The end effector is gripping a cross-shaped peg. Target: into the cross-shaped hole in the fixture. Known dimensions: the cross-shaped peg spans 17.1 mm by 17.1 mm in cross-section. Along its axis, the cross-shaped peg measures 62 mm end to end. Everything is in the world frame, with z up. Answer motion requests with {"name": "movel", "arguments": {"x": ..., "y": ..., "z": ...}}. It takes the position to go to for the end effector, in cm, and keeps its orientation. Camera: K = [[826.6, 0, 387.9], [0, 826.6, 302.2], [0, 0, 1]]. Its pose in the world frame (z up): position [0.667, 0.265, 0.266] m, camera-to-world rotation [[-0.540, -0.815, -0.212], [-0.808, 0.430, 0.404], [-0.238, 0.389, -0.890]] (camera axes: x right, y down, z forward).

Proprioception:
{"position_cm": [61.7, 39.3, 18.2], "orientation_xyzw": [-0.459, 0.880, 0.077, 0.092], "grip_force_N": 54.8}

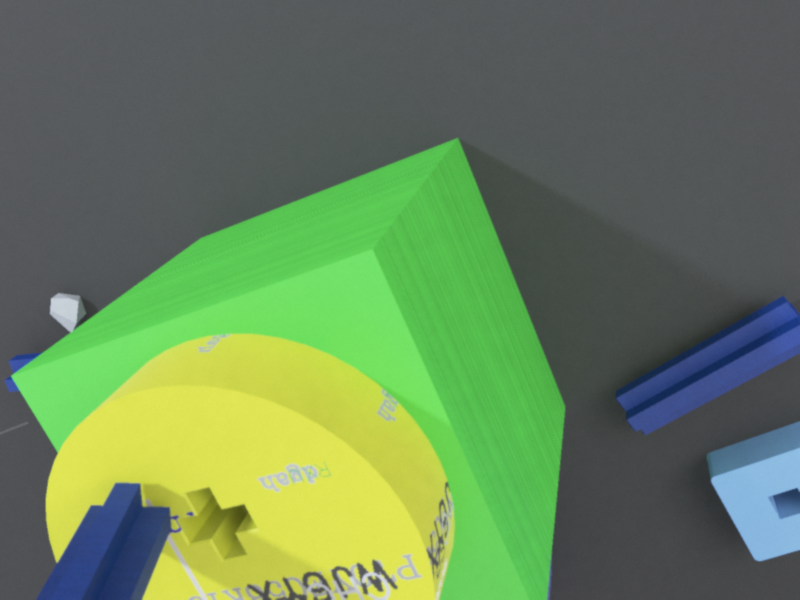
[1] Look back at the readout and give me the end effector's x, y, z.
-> [61.7, 39.3, 18.2]

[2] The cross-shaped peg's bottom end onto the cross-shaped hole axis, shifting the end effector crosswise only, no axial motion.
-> {"name": "movel", "arguments": {"x": 60.5, "y": 37.9, "z": 18.2}}

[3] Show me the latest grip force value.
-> 54.8 N
